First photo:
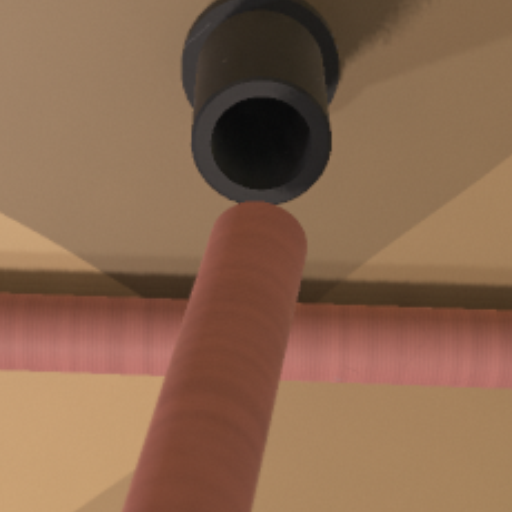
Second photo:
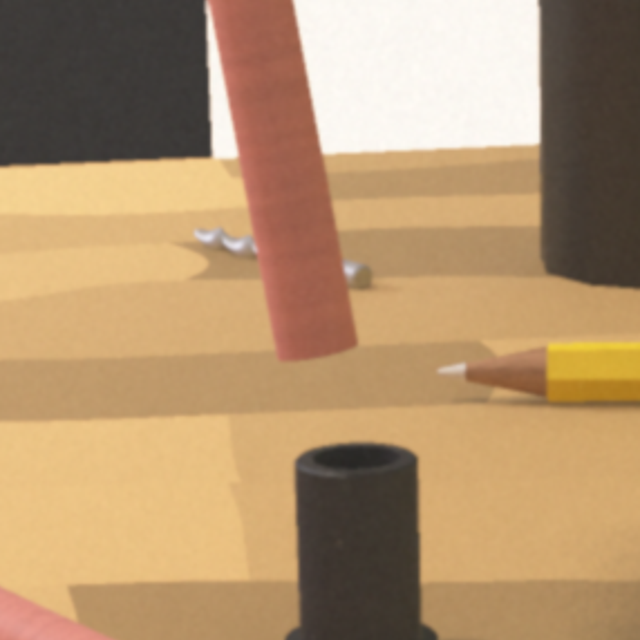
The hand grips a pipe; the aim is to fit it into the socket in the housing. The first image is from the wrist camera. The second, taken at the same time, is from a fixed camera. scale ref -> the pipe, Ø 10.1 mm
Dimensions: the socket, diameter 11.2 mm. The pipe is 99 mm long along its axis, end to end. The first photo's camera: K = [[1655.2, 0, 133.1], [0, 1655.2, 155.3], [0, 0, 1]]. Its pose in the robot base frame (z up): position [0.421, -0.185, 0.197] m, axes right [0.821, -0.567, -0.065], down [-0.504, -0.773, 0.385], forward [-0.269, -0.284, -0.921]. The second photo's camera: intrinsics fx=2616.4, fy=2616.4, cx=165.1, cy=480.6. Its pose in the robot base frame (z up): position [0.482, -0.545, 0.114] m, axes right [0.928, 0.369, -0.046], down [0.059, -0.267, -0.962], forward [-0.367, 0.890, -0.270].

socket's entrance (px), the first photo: (261, 143)
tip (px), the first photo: (258, 243)
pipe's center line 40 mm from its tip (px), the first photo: (193, 488)
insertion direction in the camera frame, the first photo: [0.06, -0.39, 0.92]
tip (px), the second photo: (317, 351)
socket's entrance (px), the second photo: (356, 457)
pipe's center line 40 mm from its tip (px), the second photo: (256, 26)
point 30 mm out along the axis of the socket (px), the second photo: (349, 220)
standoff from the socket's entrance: 14.5 mm
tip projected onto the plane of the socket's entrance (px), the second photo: (321, 464)
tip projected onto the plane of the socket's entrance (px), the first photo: (258, 187)

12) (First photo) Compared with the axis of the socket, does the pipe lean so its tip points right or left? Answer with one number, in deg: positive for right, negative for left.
+8

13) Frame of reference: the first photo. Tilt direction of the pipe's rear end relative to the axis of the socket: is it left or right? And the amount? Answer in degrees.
left, 8°

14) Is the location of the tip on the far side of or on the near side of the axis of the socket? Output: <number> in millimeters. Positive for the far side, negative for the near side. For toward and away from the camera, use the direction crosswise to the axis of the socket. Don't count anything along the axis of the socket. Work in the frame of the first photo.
+5.3

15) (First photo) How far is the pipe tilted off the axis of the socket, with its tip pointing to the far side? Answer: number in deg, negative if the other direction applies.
-5
